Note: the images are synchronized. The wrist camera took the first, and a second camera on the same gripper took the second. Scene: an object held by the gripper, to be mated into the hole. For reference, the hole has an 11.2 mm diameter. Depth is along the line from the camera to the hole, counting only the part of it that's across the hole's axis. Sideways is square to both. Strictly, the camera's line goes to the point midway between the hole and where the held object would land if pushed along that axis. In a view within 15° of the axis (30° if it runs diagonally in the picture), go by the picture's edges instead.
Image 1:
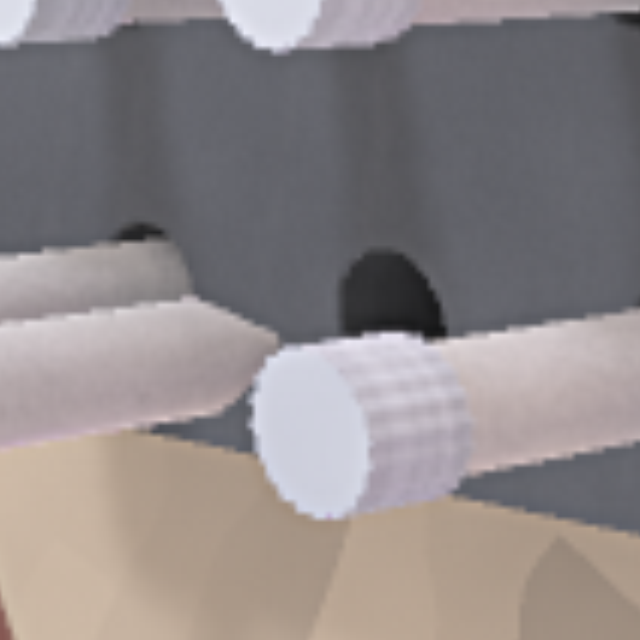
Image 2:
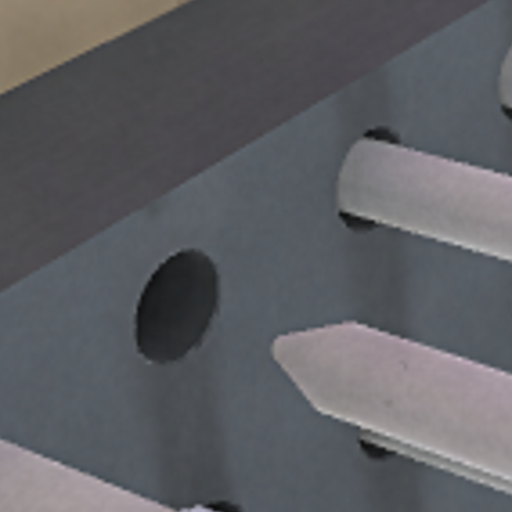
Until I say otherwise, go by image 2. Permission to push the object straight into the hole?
Yes. It's lined up and straight, so guide it straight in.
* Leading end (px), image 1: (271, 345)
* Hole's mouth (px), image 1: (389, 322)
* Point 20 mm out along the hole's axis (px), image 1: (207, 349)
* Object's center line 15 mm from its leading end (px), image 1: (126, 367)
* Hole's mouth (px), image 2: (179, 307)
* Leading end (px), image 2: (279, 346)
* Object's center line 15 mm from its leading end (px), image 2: (401, 388)
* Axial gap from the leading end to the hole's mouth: 14.2 mm
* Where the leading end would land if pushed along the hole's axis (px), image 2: (172, 309)
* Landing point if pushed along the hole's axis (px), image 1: (398, 326)
